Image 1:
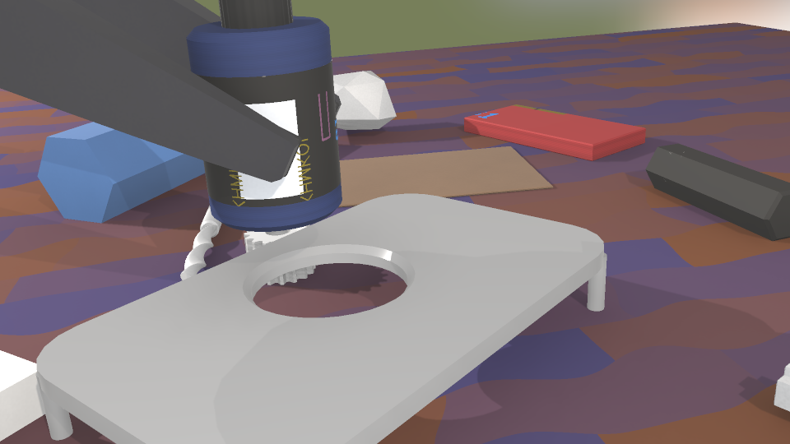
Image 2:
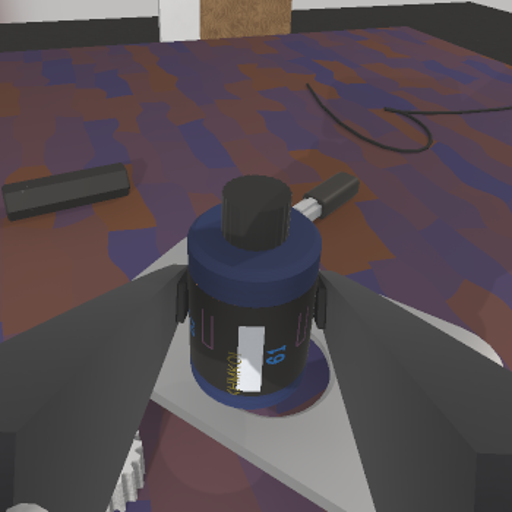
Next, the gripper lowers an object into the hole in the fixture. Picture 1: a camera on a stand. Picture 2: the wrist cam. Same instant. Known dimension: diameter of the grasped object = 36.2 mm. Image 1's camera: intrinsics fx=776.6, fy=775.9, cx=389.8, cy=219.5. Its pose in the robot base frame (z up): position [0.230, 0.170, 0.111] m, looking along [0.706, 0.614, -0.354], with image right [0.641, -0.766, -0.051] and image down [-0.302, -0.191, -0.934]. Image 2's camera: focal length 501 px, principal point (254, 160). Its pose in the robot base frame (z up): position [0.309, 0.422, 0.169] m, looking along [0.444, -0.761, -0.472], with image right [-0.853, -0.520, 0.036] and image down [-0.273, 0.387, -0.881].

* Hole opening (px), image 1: (329, 277)
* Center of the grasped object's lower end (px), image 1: (277, 210)
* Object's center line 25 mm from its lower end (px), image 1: (268, 122)
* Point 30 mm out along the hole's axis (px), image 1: (320, 171)
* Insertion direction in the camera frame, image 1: [0.05, 0.93, 0.35]
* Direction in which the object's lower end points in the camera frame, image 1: [0.05, 0.93, 0.36]
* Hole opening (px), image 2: (271, 358)
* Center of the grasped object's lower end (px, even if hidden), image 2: (248, 361)
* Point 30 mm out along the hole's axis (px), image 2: (276, 294)
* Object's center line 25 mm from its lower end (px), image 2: (251, 302)
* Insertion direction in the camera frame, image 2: [-0.04, 0.88, 0.47]
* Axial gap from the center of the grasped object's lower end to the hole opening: 16.2 mm
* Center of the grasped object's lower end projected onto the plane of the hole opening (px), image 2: (246, 395)
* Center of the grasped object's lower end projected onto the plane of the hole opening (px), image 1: (283, 263)
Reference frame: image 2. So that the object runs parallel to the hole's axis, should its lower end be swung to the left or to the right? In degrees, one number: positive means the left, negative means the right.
0
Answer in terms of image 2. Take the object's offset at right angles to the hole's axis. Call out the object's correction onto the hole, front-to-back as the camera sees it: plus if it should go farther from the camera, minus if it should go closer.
+15.8 mm
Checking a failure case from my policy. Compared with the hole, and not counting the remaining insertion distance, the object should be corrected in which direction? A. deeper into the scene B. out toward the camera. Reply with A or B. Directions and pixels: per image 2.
A
